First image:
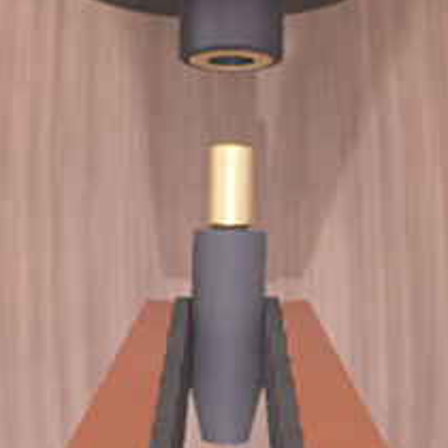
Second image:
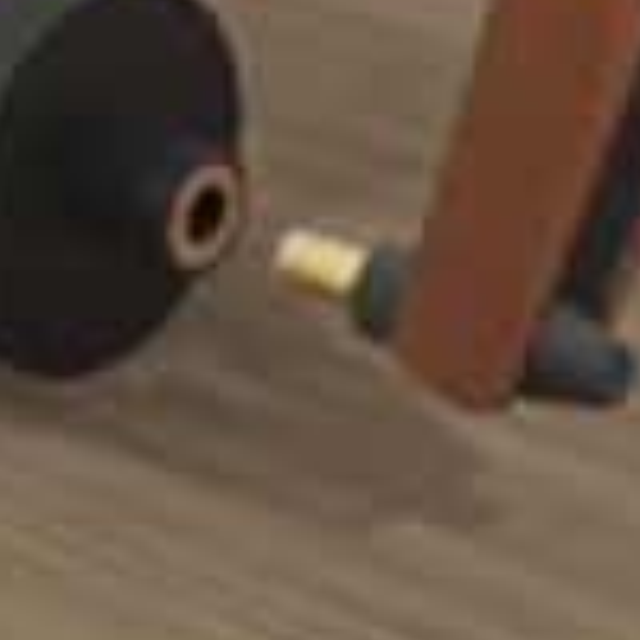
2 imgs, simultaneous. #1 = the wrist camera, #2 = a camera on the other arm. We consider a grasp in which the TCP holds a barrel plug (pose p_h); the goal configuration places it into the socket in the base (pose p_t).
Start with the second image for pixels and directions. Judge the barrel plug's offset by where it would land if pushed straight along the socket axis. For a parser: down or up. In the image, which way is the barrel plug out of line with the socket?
down

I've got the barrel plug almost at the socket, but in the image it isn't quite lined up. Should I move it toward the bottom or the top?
top

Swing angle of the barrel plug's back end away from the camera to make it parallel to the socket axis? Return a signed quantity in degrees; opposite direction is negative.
1

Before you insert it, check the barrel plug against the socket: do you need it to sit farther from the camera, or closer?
Closer

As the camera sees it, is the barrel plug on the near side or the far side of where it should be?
the far side
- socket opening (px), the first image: (231, 60)
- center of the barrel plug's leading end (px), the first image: (231, 142)
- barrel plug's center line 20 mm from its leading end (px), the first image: (228, 303)
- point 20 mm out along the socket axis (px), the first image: (230, 221)
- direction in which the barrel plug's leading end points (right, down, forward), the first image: [0.02, -0.99, 0.15]
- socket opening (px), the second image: (205, 214)
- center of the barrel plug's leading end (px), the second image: (287, 256)
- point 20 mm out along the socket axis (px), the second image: (370, 274)
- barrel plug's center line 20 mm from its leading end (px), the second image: (457, 318)
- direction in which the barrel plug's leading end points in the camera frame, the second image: [-0.75, -0.19, 0.63]
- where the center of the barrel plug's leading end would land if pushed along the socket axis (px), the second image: (205, 226)
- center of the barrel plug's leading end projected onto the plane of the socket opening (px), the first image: (231, 63)
